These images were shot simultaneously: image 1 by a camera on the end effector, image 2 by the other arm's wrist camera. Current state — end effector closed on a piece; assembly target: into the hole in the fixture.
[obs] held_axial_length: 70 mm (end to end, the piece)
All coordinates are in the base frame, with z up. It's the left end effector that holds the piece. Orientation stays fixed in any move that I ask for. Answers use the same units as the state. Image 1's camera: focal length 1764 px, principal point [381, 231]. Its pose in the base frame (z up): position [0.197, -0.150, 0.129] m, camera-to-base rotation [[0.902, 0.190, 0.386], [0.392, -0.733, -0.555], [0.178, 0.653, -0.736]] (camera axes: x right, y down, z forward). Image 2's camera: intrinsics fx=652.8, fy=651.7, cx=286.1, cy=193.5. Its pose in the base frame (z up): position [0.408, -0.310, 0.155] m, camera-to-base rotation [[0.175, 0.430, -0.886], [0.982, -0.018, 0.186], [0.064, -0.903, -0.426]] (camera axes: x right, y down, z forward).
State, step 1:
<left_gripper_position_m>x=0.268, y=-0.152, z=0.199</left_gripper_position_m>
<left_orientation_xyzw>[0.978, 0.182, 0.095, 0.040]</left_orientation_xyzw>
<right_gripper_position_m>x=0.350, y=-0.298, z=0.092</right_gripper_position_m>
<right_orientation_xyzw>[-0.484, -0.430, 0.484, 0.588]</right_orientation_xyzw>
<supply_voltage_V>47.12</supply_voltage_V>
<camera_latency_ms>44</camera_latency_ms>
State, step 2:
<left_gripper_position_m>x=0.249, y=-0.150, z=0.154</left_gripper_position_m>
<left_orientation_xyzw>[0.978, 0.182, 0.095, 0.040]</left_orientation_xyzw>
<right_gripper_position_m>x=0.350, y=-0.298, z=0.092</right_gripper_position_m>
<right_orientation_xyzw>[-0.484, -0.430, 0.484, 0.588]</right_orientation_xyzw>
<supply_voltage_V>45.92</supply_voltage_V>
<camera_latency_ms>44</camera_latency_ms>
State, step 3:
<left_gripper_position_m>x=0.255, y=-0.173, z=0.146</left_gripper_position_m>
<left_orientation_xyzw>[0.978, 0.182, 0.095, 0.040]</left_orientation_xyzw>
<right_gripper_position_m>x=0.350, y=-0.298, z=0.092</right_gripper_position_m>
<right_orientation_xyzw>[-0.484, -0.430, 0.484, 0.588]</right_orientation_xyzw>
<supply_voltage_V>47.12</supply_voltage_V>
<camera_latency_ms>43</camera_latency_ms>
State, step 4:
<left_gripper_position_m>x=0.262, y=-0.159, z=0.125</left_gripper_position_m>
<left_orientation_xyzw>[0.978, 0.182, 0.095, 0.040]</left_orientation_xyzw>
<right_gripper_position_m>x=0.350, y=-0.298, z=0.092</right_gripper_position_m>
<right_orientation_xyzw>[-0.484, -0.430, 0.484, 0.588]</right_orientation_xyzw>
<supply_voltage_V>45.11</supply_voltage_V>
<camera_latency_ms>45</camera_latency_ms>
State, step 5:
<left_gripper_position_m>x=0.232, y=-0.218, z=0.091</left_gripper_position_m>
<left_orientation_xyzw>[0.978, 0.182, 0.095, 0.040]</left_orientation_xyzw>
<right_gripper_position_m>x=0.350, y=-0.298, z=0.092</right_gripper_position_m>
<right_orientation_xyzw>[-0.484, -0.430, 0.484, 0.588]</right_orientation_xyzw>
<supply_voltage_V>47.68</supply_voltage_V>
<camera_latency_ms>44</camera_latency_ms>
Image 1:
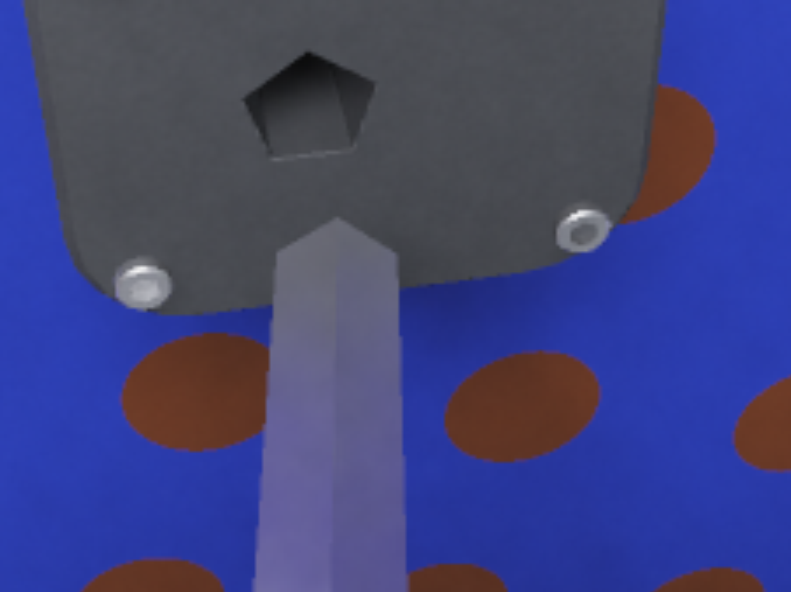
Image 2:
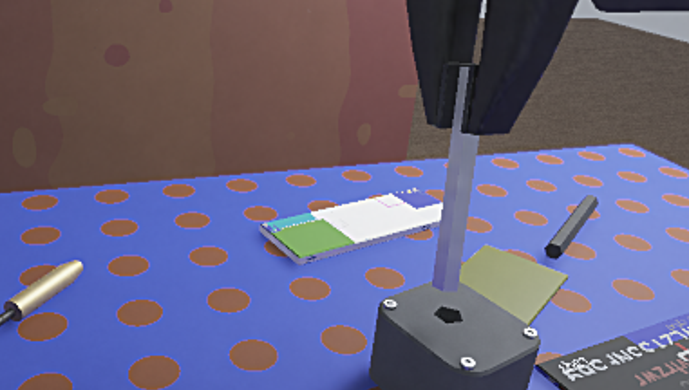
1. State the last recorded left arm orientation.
[0.978, 0.182, 0.095, 0.040]

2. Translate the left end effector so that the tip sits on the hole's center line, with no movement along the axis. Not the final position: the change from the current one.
x=-0.002, y=0.004, z=0.000
